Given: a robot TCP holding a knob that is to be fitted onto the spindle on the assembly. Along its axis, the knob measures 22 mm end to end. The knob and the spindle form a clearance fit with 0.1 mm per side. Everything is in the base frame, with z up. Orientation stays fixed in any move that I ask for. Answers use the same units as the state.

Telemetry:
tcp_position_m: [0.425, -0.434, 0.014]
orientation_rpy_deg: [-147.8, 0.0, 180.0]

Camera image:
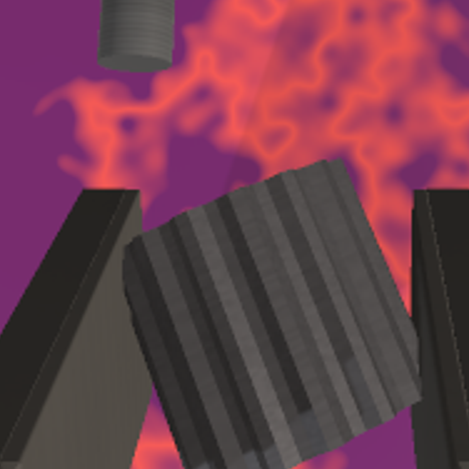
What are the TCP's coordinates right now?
[0.425, -0.434, 0.014]
